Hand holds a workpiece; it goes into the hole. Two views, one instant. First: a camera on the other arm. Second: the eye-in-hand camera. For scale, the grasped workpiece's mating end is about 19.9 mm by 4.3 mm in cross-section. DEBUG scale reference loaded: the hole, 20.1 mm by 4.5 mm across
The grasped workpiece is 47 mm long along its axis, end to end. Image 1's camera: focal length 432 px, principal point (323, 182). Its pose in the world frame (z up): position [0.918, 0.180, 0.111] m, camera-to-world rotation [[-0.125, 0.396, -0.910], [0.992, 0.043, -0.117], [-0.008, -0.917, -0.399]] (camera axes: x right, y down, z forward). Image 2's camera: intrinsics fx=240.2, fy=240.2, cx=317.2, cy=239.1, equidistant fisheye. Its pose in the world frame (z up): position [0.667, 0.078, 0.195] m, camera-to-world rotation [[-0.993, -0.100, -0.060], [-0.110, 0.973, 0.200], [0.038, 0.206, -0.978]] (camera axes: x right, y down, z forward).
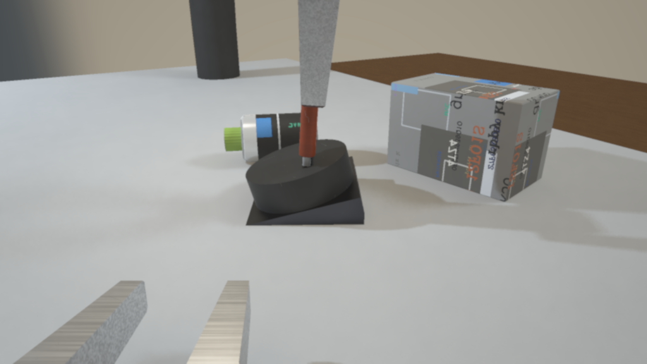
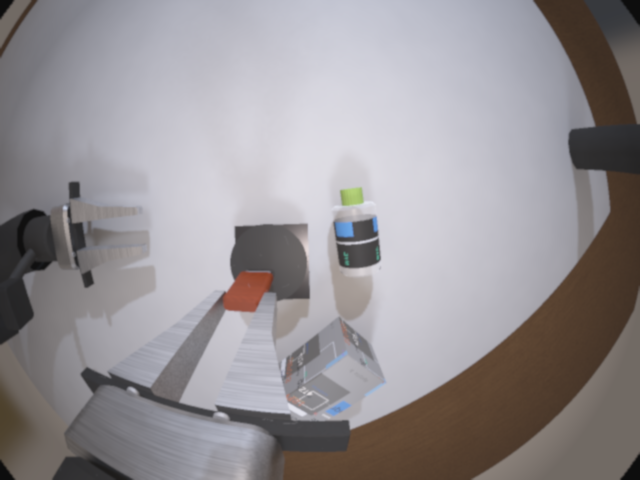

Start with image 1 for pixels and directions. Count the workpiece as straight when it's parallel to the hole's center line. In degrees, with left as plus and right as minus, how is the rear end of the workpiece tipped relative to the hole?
-18.3°
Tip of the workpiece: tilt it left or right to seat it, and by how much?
Right by 18.3°
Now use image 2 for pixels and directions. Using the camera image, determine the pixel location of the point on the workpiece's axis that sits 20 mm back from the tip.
(251, 285)
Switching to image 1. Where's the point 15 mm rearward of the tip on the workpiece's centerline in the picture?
(308, 133)
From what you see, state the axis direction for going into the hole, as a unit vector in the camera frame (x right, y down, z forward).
[0.26, 0.89, 0.39]
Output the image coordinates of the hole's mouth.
(308, 160)
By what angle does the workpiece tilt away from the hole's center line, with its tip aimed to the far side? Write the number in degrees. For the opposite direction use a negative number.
4.8
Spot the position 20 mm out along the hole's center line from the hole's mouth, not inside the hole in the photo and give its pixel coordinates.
(297, 126)
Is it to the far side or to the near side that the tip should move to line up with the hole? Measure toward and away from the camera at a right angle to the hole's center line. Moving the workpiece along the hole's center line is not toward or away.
Far side
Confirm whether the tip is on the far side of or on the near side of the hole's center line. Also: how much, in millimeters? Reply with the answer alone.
Near side, 1.4 mm
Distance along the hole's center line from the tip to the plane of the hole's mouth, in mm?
1.0 mm
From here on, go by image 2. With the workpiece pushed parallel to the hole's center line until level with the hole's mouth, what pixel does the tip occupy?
(258, 273)
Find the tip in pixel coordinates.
(258, 273)
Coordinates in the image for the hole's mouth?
(260, 273)
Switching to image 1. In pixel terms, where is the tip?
(307, 159)
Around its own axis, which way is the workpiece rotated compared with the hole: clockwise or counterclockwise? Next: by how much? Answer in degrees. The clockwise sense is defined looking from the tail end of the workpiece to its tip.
Clockwise, 1.4°
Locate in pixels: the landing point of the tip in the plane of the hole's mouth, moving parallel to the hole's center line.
(307, 161)
